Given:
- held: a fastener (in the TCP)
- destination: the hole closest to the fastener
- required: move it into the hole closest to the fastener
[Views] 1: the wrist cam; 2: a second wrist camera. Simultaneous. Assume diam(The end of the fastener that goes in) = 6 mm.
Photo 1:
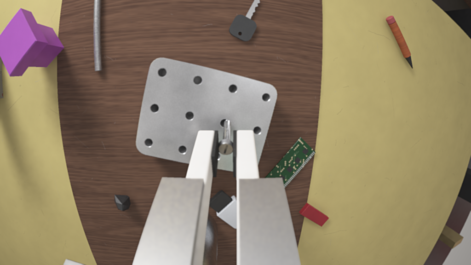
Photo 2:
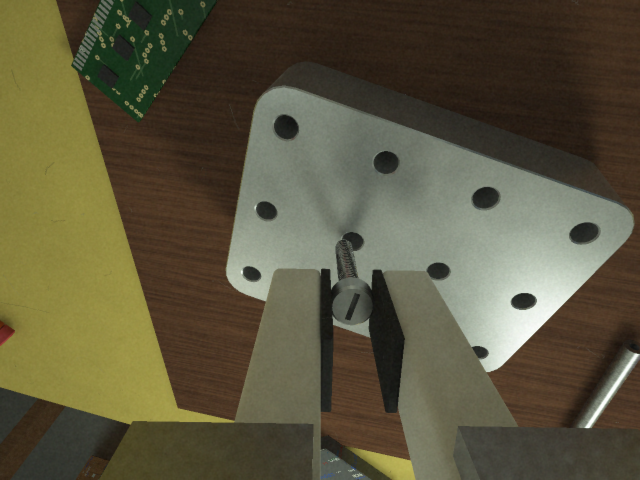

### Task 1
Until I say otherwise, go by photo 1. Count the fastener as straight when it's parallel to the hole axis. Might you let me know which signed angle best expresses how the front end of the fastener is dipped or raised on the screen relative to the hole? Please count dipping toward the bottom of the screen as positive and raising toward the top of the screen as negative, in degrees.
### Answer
-17.0°

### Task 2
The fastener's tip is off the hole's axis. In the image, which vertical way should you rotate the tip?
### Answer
Down

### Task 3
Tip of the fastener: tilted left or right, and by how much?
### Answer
Right by 10.2°

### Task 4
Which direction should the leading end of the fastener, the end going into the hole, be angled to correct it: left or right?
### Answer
left

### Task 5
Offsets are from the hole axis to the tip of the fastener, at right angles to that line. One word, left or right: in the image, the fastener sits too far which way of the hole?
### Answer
right

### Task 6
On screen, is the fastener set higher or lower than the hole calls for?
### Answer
higher
